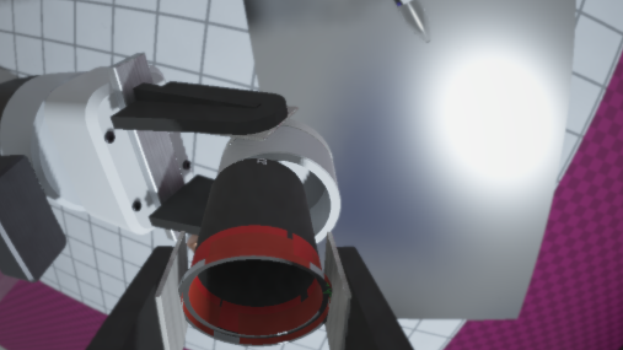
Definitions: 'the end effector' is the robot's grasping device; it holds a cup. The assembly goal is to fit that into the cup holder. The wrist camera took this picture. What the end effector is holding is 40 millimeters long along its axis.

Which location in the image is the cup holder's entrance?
(275, 208)

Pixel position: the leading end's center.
(257, 197)

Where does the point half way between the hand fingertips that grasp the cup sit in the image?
(256, 271)

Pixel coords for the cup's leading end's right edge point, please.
(304, 199)

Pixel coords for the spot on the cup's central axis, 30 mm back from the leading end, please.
(256, 275)

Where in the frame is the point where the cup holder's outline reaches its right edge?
(330, 211)

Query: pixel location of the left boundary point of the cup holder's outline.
(220, 204)

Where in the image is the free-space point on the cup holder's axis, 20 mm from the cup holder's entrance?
(273, 253)

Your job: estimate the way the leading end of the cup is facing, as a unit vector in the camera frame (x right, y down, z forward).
[-0.02, -0.57, 0.82]

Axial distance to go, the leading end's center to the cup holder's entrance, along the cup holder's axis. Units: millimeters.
1.3 mm

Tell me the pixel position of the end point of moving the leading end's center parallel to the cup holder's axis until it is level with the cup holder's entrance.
(258, 195)

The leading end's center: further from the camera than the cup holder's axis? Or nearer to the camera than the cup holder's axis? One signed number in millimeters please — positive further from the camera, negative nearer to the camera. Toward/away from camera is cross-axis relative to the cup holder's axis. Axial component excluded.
-4.6

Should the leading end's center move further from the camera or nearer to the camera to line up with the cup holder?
Further

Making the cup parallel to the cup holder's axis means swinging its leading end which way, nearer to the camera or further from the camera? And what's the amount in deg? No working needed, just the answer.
Further, 3.7°

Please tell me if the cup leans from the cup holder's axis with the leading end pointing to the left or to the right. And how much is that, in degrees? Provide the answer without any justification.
Left, 2.5°

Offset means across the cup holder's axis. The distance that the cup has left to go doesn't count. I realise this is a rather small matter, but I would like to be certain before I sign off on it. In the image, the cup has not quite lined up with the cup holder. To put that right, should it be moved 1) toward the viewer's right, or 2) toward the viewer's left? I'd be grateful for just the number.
1

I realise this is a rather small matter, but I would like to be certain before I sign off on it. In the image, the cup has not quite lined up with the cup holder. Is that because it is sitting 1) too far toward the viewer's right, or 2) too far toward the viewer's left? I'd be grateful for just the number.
2
